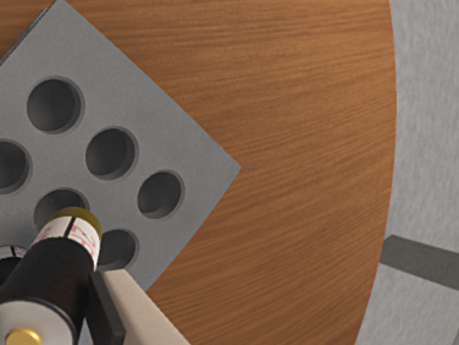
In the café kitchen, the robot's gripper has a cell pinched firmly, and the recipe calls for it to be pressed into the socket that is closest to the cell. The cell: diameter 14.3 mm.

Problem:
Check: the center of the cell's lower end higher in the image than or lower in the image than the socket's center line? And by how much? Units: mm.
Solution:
0.0 mm

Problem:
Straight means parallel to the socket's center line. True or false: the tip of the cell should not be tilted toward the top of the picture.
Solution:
False

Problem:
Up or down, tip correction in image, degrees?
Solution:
Up 4°

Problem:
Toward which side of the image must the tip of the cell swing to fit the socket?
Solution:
Left

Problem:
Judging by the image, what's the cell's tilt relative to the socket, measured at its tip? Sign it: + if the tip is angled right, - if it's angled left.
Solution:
23°

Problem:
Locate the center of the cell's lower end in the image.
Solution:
(73, 233)

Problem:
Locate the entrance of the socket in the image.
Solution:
(60, 215)

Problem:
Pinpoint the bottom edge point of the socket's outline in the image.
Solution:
(60, 239)

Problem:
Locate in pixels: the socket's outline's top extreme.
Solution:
(61, 190)

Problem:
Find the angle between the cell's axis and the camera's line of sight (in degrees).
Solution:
20°

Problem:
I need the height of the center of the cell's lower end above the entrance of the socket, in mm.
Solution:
13.2 mm

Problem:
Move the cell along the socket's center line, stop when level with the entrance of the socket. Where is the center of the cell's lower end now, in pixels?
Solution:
(60, 215)

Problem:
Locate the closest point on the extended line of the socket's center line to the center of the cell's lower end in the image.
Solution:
(73, 233)
